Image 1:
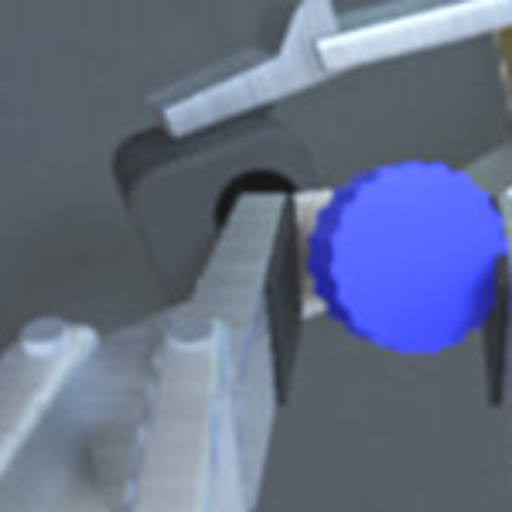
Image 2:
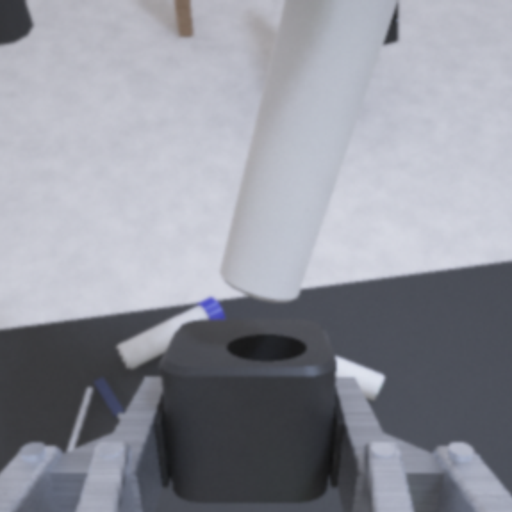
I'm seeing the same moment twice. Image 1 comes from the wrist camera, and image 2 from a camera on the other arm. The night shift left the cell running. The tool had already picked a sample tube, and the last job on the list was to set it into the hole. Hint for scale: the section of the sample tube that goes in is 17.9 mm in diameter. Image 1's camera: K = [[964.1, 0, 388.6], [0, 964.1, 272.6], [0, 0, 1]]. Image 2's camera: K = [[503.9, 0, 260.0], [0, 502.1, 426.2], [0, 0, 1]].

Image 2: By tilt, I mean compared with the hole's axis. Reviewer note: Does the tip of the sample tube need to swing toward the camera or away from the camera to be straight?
The tip needs to swing 5° toward the camera.
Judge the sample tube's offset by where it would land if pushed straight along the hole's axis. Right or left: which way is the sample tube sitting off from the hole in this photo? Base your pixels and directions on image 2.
left
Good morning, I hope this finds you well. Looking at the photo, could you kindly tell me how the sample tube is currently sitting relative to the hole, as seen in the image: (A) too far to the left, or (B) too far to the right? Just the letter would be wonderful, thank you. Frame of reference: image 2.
A
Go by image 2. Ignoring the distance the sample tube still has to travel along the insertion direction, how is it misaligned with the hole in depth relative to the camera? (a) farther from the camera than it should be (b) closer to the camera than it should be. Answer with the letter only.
a
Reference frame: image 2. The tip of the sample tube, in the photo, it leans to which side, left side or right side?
left
